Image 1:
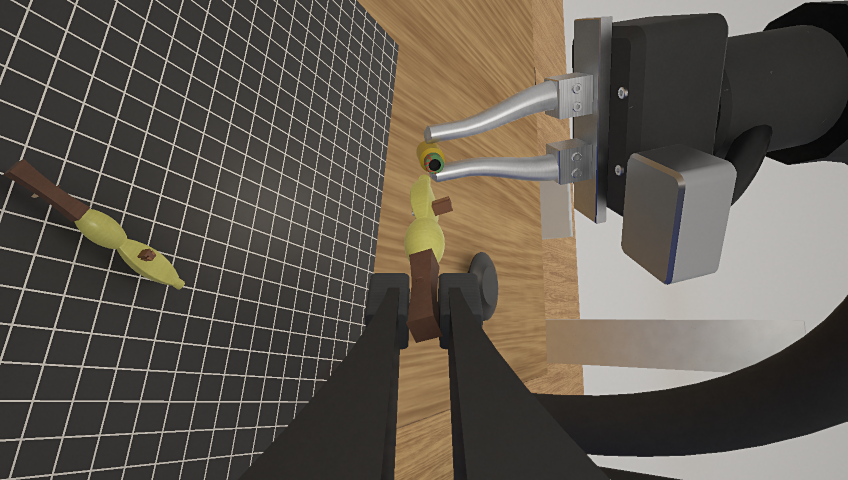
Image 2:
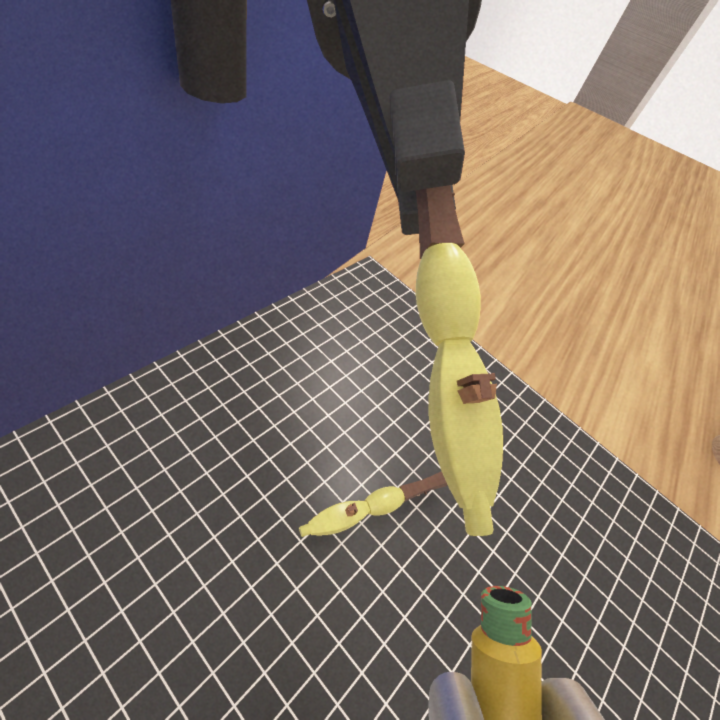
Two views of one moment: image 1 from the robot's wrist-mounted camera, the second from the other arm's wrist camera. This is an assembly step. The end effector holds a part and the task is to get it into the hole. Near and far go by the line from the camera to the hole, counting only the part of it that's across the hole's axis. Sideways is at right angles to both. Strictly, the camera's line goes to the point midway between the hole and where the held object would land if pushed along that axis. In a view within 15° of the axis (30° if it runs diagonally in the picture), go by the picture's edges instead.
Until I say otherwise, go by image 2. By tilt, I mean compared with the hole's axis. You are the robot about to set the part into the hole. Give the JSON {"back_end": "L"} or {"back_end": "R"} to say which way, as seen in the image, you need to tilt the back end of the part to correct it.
{"back_end": "R"}
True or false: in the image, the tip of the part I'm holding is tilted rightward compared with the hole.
True
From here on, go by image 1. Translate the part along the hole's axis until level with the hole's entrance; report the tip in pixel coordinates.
[421, 173]
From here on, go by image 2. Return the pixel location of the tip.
[479, 533]
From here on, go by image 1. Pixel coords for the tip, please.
[424, 179]
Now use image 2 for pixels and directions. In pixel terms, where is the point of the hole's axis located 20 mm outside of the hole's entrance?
[506, 476]
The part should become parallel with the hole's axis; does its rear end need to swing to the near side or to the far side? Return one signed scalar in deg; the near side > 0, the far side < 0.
6
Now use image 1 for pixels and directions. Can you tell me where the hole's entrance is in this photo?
[434, 165]
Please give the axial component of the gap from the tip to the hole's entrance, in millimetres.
8
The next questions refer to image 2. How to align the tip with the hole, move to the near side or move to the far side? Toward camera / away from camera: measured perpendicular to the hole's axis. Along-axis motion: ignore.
Near side
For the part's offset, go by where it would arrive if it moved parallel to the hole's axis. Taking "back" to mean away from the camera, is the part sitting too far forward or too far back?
too far back
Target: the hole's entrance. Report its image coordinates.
[505, 595]
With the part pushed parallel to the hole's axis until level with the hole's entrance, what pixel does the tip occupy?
[479, 579]
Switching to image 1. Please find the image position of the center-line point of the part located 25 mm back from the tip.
[424, 209]
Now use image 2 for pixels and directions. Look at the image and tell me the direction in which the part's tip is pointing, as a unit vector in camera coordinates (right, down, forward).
[0.08, 0.97, -0.23]
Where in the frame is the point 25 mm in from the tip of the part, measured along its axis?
[461, 400]
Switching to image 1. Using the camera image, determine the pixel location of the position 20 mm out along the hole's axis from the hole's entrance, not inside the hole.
[442, 179]
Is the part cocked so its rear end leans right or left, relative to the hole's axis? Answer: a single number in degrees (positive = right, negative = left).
-9
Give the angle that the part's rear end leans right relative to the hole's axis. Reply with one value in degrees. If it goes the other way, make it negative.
-9
